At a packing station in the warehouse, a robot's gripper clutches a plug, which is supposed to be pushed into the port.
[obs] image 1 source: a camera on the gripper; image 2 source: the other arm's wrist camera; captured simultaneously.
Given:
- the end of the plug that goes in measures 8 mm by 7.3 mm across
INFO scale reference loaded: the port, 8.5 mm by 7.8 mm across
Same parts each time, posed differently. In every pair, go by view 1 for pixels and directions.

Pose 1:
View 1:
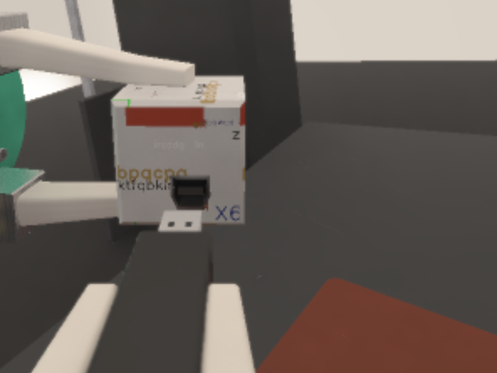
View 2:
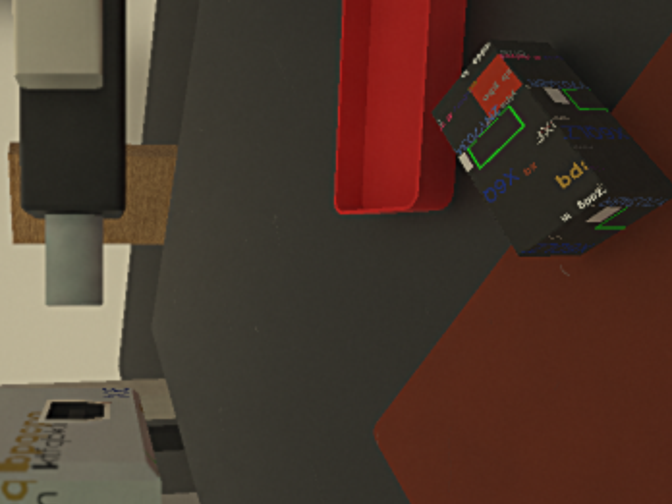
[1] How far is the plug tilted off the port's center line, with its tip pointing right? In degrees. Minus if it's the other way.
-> 0

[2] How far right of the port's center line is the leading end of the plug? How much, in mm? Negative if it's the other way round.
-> 0

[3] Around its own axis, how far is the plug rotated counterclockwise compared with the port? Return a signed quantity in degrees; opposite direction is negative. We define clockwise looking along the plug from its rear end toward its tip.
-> 0

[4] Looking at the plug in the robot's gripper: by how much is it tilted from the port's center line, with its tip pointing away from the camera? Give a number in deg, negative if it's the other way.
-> 0
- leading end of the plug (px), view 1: (183, 225)
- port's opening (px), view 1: (190, 192)
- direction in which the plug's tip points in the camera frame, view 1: [0.00, -0.23, 0.97]

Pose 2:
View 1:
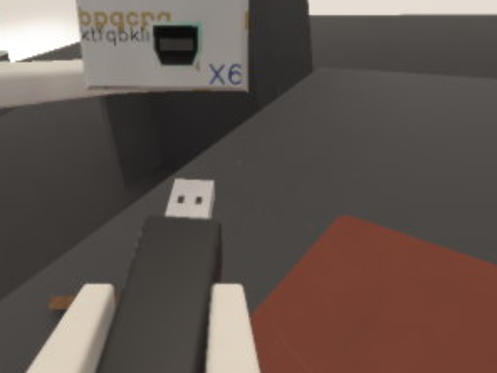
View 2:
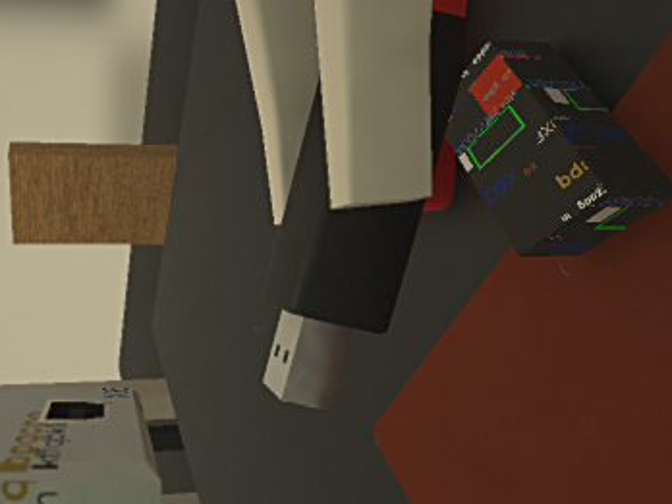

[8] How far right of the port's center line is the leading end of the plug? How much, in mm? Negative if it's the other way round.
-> 13

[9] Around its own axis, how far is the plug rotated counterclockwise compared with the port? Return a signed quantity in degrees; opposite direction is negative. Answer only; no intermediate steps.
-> 0

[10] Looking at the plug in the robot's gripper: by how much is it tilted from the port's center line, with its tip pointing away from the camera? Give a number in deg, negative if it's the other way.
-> -13
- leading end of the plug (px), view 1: (195, 191)
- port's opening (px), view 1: (176, 45)
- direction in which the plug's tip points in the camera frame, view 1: [0.08, -0.52, 0.85]

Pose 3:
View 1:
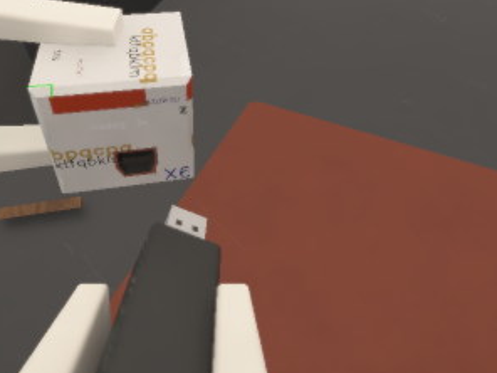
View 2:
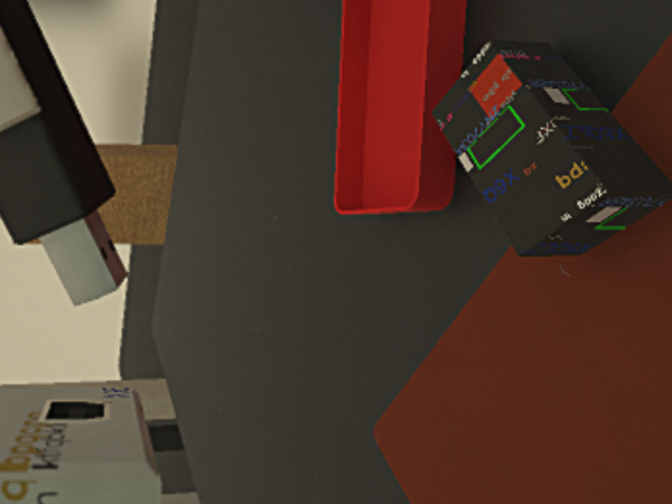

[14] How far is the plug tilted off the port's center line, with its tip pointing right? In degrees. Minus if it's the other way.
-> 12

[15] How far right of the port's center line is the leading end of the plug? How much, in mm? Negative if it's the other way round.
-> 9

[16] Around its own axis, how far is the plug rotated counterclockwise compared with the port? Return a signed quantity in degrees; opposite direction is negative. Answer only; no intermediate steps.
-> -23

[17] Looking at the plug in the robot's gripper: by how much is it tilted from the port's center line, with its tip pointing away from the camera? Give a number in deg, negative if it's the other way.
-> 26
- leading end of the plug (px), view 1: (183, 225)
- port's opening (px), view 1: (136, 162)
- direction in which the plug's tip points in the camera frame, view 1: [0.00, -0.23, 0.97]

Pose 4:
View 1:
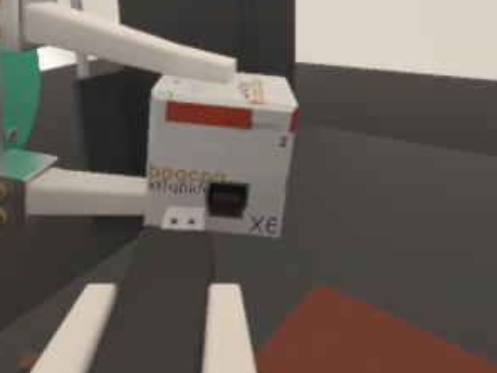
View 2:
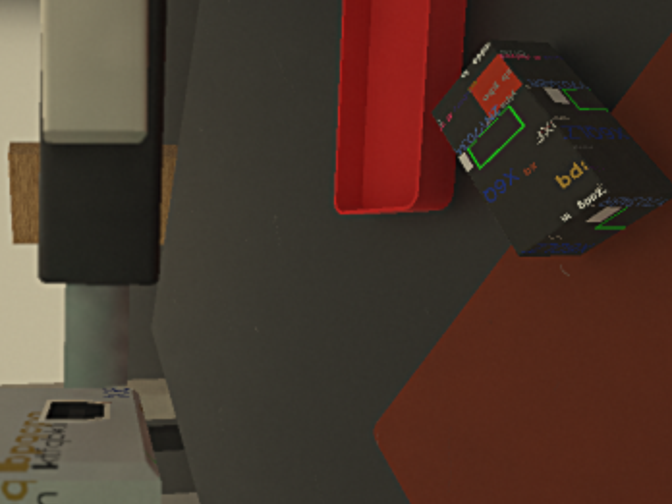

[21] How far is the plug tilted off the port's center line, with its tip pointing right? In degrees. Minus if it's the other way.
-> 1

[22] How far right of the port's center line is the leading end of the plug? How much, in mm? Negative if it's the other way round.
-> -8

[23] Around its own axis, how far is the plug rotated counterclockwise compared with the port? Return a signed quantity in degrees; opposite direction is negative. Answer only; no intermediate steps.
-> 4

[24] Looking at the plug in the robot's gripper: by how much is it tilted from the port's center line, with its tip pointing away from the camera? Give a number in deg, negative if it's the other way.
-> -1
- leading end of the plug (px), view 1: (186, 221)
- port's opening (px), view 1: (226, 199)
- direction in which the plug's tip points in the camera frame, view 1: [0.02, -0.26, 0.97]

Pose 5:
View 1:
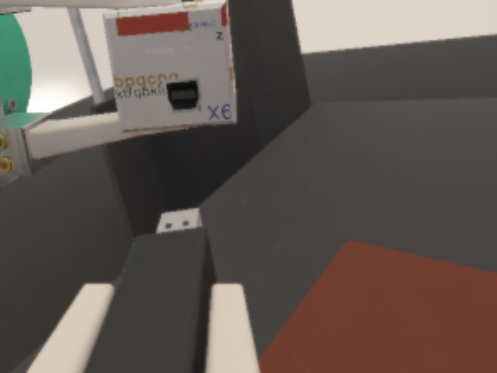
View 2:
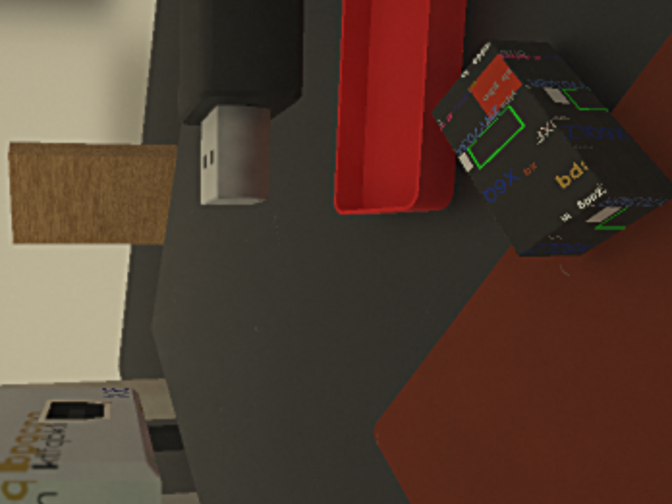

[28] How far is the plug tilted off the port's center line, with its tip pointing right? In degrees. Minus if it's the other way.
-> 0

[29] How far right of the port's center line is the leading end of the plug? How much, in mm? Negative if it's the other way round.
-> 9

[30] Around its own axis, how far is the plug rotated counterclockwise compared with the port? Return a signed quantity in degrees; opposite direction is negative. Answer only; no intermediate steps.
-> 4

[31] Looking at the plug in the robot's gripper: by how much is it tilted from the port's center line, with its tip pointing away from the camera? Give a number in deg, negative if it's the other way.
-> 0
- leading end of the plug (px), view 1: (183, 225)
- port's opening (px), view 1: (183, 95)
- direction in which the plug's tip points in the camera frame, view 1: [0.00, -0.23, 0.97]
